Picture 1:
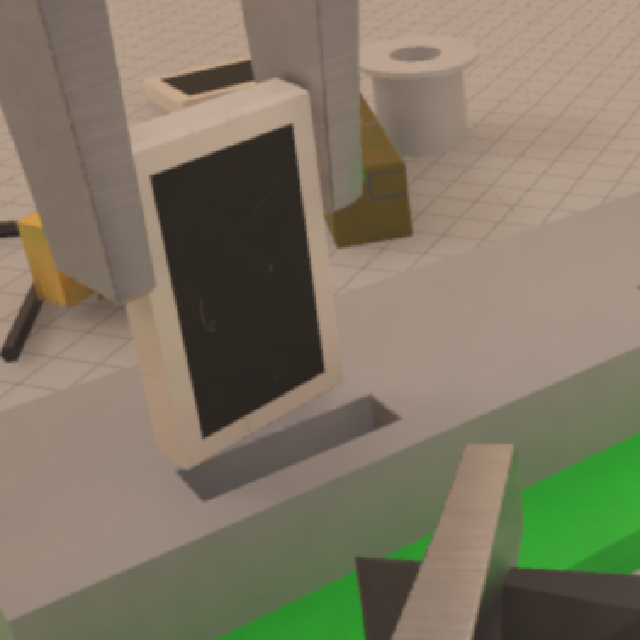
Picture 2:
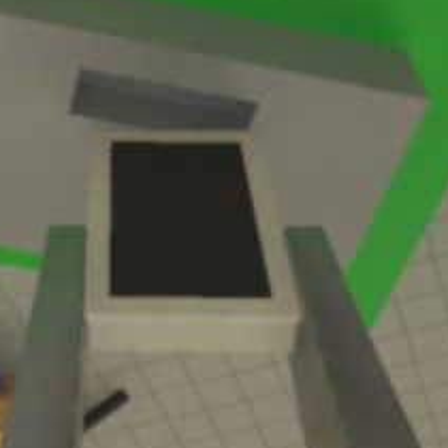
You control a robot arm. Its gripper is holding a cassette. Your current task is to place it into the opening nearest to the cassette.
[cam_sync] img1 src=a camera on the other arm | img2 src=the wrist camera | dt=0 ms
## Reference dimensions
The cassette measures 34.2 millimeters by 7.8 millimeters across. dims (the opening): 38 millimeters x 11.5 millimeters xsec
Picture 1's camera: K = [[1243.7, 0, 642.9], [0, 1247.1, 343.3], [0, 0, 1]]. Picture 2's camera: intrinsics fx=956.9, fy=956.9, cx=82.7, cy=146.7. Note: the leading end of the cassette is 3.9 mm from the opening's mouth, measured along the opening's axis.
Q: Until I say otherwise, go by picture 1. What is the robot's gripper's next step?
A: Swing the cassette's rear end 3.1° farther from the camera, pivoting on its tip. Twist it 12.4° clockwise, as seen from its rear end. Shift the cassette 5.3 mm right and 4.1 mm closer to the camera. Then guide it straight in.
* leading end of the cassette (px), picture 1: (256, 419)
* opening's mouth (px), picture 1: (292, 443)
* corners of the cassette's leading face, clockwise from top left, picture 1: (168, 456), (315, 374), (336, 385), (189, 469)
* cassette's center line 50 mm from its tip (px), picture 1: (212, 161)
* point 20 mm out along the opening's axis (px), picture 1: (274, 346)
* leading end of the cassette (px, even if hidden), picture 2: (173, 144)
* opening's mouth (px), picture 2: (163, 109)
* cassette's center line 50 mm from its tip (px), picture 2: (188, 302)
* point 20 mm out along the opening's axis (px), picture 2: (165, 165)
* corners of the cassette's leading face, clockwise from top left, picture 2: (96, 132), (251, 133), (249, 157), (96, 156)
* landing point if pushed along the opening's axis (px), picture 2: (172, 134)
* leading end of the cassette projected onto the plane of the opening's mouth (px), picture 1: (259, 437)
